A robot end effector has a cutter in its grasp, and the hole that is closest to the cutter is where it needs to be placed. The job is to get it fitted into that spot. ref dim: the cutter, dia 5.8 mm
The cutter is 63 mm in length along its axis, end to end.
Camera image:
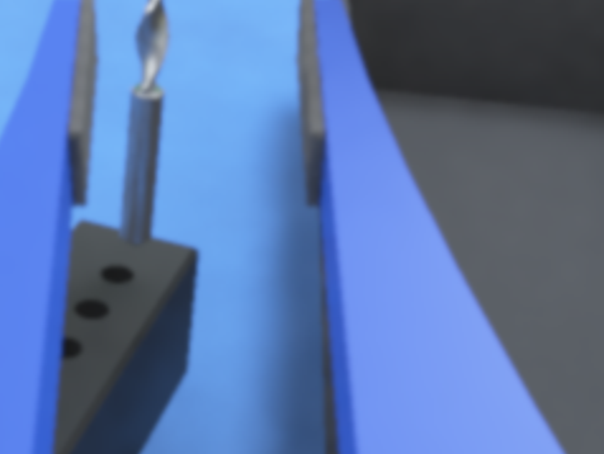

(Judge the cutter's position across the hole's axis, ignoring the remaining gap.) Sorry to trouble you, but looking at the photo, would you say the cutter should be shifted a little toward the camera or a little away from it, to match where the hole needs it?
toward
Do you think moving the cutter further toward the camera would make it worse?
No
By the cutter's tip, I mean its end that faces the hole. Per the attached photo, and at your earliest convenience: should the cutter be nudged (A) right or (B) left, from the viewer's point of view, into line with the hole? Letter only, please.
B
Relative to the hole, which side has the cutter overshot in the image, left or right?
Right
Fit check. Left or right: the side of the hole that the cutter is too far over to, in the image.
Right
